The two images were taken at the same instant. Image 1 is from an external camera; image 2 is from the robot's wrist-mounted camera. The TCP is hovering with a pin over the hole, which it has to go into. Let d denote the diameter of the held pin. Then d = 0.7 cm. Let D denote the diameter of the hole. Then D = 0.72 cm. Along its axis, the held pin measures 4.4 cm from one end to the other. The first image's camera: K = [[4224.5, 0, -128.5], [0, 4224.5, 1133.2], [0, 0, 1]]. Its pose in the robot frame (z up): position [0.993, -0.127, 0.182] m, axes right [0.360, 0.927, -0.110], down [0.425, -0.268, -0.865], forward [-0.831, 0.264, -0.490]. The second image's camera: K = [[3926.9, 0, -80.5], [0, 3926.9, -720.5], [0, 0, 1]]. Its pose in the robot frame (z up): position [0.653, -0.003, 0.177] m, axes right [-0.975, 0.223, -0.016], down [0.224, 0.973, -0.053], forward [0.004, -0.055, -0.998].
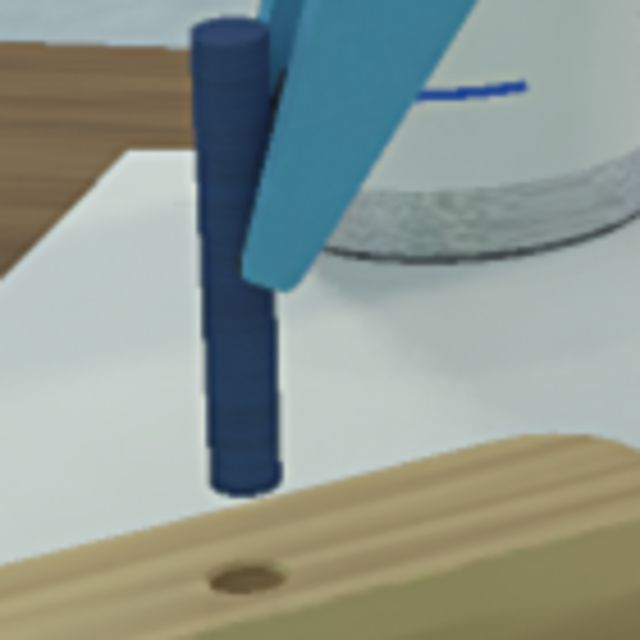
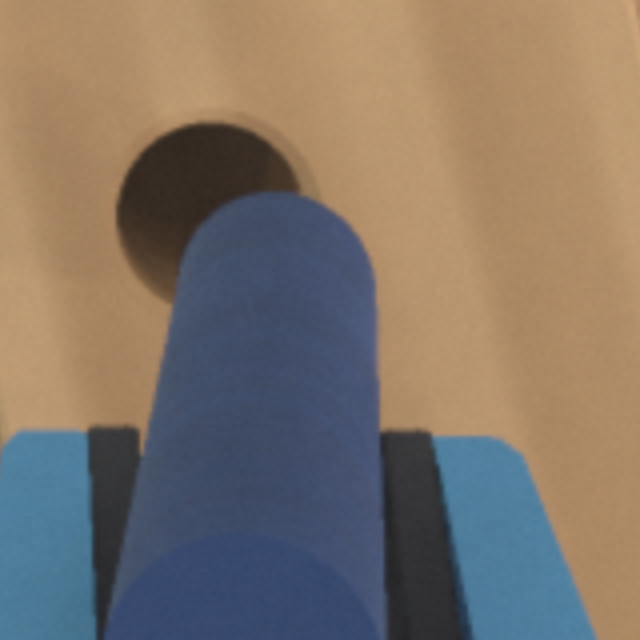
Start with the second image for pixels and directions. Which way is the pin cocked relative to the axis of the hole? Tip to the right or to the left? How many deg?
right, 5.4°

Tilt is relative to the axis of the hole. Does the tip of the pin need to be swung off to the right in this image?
No.

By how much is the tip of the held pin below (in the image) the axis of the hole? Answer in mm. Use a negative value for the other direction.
0.9

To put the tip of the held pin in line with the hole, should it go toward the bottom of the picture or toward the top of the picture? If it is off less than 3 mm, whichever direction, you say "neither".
neither

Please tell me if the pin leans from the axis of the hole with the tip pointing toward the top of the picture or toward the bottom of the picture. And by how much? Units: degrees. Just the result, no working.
up, 0.7°

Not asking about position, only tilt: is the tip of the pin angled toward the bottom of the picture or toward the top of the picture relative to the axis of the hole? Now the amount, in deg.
up, 0.7°

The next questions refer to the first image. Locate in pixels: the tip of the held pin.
(245, 481)

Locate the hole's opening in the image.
(247, 576)

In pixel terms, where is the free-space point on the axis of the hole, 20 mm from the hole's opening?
(232, 375)

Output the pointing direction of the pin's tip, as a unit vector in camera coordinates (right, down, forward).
[0.08, 0.82, 0.57]

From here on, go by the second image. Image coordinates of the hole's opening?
(212, 220)

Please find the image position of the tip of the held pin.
(277, 291)

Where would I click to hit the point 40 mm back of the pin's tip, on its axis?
(247, 630)

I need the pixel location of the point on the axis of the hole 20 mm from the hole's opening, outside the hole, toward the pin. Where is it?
(247, 334)

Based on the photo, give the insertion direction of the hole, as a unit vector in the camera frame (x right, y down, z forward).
[0.02, 0.05, 1.00]

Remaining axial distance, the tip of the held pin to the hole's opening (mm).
8.8 mm

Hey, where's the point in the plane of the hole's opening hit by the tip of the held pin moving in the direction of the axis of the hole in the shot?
(259, 243)

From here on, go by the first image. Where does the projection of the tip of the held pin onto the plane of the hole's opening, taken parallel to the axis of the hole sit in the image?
(251, 568)

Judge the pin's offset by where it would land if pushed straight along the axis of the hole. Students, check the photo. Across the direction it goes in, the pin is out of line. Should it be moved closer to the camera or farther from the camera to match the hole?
Closer

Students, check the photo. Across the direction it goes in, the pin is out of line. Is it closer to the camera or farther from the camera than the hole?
Farther
